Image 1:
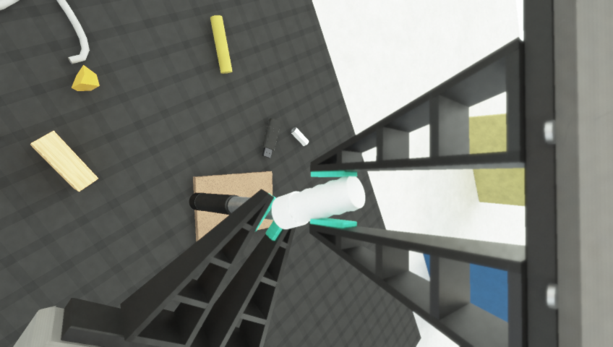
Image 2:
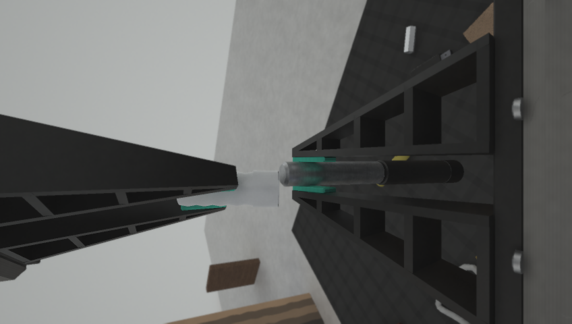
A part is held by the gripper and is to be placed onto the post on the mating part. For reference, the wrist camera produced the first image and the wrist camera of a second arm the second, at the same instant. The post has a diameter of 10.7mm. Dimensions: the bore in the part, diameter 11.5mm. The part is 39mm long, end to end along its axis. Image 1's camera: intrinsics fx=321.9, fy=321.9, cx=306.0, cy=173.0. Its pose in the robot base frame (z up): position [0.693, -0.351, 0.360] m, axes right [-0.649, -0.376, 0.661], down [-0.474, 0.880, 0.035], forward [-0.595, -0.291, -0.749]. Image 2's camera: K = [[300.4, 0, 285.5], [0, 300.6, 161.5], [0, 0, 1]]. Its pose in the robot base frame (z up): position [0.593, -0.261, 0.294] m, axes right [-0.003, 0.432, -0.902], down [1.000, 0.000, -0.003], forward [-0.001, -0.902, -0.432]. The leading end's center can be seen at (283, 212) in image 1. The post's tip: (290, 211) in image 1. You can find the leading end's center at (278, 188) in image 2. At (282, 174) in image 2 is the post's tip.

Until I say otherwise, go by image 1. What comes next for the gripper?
Tilt the part's back end 16.7° down in the image and 6.4° towards the camera, pivoting on its leading end. Shift the part 1.1 mm up in the image and 6.6 mm away from the camera. Then push it straight on.
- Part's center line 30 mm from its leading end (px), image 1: (336, 197)
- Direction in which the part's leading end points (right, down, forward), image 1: [-0.76, 0.28, 0.59]
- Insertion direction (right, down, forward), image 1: [-0.68, 0.02, 0.73]
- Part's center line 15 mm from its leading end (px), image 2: (241, 188)
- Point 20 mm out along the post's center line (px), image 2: (235, 175)
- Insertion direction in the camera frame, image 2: [0.93, 0.00, 0.38]
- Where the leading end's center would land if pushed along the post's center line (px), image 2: (284, 188)
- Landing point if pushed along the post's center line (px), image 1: (279, 212)
